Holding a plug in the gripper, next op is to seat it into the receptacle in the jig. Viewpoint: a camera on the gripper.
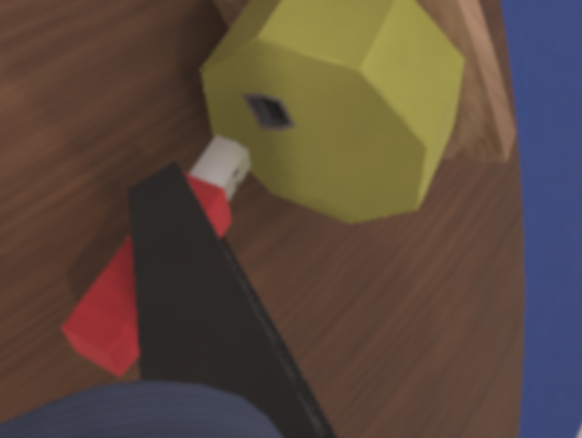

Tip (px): (234, 152)
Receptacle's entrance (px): (269, 112)
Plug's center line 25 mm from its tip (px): (170, 245)
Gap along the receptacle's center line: 9.3 mm
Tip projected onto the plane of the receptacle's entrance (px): (255, 120)
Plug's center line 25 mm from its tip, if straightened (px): (170, 245)
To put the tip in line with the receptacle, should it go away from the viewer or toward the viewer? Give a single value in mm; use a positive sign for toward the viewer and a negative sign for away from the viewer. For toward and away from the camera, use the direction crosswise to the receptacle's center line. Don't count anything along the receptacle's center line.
5.6
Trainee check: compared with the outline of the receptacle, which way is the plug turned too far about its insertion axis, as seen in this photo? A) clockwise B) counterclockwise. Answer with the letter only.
A
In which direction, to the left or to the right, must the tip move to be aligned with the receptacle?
Right
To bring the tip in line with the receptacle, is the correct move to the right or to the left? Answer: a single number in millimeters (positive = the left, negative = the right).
-1.6
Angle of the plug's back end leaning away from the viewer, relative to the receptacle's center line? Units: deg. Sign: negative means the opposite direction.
0
